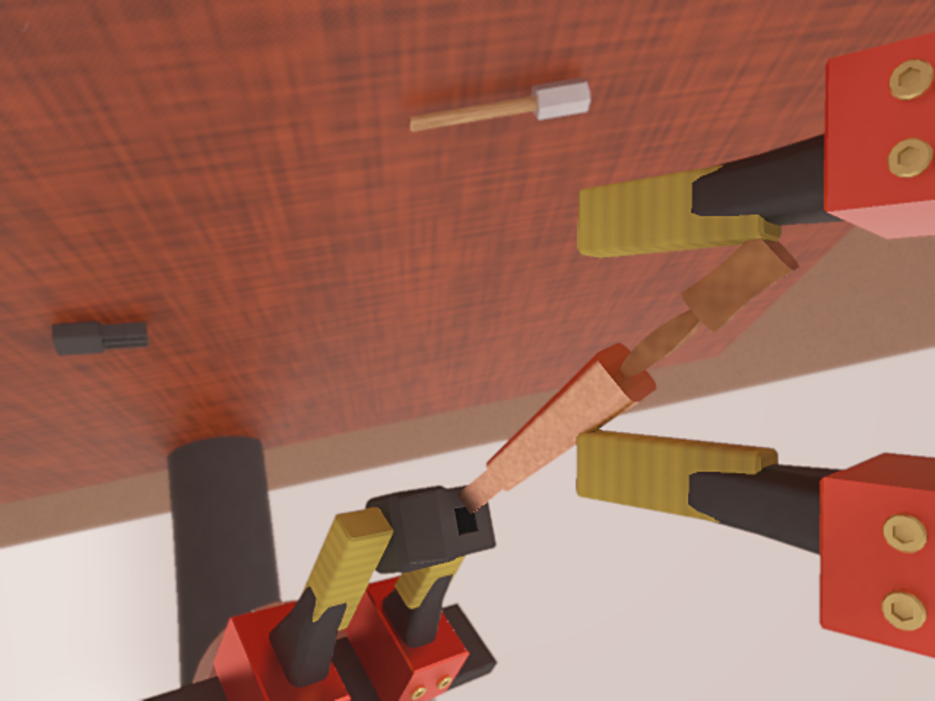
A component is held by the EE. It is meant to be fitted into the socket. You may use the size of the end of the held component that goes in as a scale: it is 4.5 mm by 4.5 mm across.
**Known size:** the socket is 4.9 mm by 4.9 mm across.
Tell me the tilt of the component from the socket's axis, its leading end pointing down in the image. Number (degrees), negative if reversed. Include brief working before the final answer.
Leading end at [469, 500]
50 mm back along its center line: [665, 340]
If it were straight, that would be at [699, 453]
The difference has a component of 122.0 px up in the image
At about 6.8 px/mm, that's 122.0 / 6.8 = 17.9 mm
Its rear end leans asin(17.9 / 50) = 21° that way, so its leading end points down in the image
So: 21
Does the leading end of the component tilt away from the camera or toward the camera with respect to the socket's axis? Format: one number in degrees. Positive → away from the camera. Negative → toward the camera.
-6
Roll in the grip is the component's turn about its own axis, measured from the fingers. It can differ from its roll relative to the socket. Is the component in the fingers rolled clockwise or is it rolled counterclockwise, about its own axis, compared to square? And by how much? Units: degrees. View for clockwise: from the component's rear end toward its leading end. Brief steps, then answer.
Across its leading end, its midline runs from [462, 490] to [476, 510]
Square in the fingers, that would run from [464, 490] to [475, 510]
So it's rolled about 13° counterclockwise
So: Counterclockwise, 13°
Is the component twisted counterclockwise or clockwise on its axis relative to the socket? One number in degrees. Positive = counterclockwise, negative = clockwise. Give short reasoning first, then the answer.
Across its leading end, its midline runs from [462, 490] to [476, 510]
Matched to the socket, that would run from [464, 490] to [474, 511]
So it's rolled about 17° counterclockwise
So: 17
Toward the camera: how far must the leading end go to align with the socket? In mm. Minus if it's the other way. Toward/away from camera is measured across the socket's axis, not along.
0.1
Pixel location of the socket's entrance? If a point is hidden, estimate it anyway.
[466, 519]
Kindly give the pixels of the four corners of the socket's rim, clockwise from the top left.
[455, 508], [473, 504], [478, 530], [459, 534]
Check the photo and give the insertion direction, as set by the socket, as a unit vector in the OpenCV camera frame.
[-0.64, 0.28, 0.71]
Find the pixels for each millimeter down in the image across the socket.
5.4
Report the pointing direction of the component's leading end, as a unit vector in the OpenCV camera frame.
[-0.60, 0.61, 0.52]
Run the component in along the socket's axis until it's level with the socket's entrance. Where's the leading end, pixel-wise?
[463, 501]
